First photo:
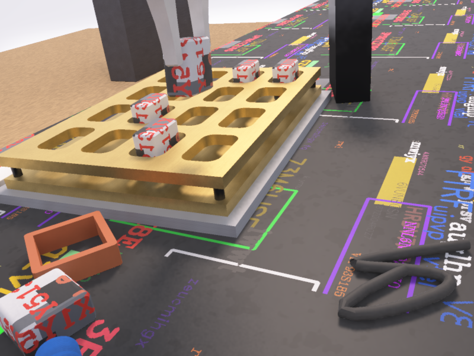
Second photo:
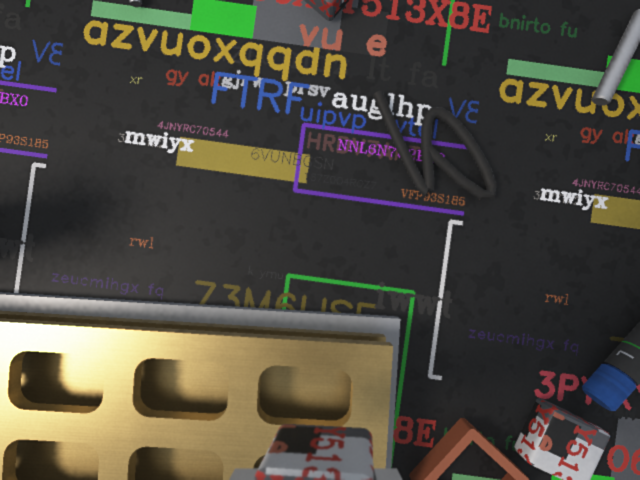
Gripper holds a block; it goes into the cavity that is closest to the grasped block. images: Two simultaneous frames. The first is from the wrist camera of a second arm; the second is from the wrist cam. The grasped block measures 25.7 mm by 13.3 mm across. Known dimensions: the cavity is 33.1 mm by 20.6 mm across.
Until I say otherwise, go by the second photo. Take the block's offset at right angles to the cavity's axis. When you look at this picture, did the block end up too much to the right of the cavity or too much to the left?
right

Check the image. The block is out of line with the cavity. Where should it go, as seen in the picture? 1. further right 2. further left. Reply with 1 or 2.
2

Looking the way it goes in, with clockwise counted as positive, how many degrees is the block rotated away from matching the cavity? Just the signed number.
-4

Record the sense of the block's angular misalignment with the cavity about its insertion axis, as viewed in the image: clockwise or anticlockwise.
anticlockwise

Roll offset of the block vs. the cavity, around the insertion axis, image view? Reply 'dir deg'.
ccw 4

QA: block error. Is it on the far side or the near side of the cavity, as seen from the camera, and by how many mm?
Far side, 2.8 mm

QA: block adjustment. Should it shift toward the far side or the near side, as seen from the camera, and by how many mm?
Near side, 2.8 mm

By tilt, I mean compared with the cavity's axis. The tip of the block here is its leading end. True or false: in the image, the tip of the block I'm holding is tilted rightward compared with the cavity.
True

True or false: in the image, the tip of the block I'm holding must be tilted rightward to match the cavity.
False

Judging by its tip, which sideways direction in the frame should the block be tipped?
Left
